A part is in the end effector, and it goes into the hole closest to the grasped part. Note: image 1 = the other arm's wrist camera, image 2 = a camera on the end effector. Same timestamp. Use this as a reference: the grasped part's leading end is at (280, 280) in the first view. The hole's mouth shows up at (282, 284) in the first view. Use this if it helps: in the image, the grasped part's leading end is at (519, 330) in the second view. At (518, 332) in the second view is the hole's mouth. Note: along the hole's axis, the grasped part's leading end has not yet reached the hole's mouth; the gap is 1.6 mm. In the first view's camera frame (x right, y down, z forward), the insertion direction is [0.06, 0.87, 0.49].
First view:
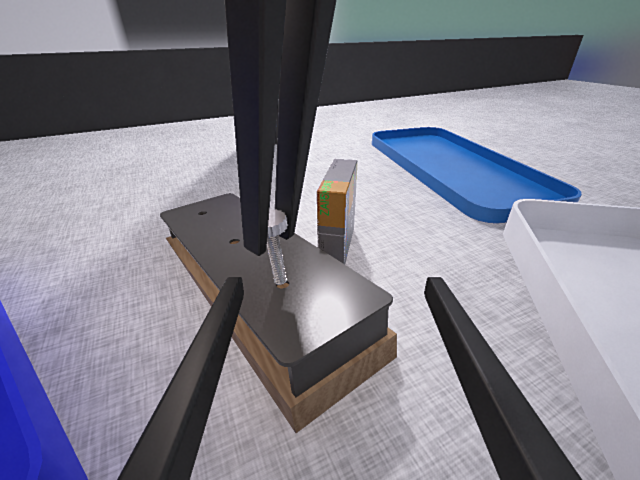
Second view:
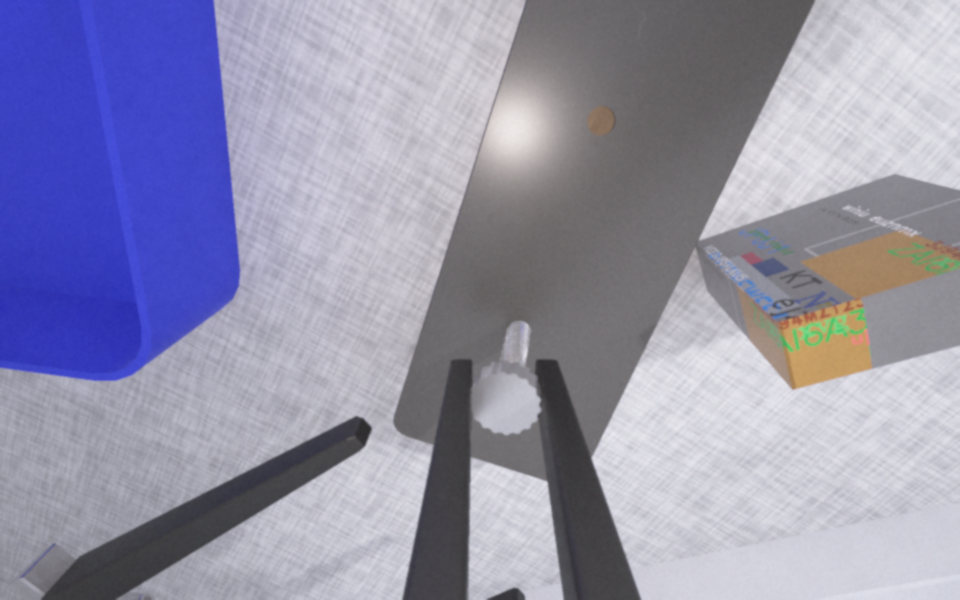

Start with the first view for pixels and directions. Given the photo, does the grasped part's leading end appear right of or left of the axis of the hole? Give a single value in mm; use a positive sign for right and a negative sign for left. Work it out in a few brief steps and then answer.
Tip at (280, 280), hole at (282, 284)
Gap along the axis ≈ 1.6 mm
Pushed straight in, it lands at (281, 283)
Its miss has a component of 1.6 px left
Scale that way ≈ 2.13 px/mm
Offset = 1.6 / 2.13 = 0.8 mm
So: -0.8

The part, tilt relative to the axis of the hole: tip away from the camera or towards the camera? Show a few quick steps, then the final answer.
Tip at (280, 280)
30 mm back along its center line: (270, 227)
If it were straight, that would be at (272, 224)
The difference has a component of 3.0 px towards the camera
At about 1.04 px/mm, that's 3.0 / 1.04 = 2.9 mm
Its tail end leans asin(2.9 / 30) = 6° that way, so its tip points away from the camera
So: away

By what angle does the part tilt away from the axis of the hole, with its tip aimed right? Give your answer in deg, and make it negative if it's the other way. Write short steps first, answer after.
Tip at (280, 280)
30 mm back along its center line: (270, 227)
If it were straight, that would be at (272, 224)
The difference has a component of 2.4 px left
At about 2.38 px/mm, that's 2.4 / 2.38 = 1.0 mm
Its tail end leans asin(1.0 / 30) = 2° that way, so its tip points right
So: 2

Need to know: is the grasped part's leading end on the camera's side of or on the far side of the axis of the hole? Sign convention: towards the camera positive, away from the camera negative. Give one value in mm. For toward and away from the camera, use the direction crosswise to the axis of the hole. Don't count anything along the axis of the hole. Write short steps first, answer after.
The first view: tip at (280, 280), hole at (282, 284)
The second view: tip at (519, 330), hole at (518, 332)
Let g be the gap along the axis, d the offset away from the first view's camera, and s the offset to the right in the first view
s ≈ -0.8 mm
In the first view it looks 1.7 mm out along the axis: 0.81 g + 0.59 d = 1.7
In the second view it looks -0.4 mm out along the axis: 0.38 g - 0.62 d + 0.68 s = -0.4
Solving: g = 1.6 mm, d = 0.7 mm
So: -0.7
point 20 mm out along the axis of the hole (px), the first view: (277, 247)
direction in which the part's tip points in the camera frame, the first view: [0.08, 0.82, 0.57]
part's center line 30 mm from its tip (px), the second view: (506, 391)
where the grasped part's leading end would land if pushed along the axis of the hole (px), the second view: (518, 328)

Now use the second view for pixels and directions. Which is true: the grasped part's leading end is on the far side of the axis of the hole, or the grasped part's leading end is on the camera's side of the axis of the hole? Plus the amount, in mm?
camera's side, 1.1 mm

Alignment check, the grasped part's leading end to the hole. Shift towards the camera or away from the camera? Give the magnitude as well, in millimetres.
away, 1.1 mm
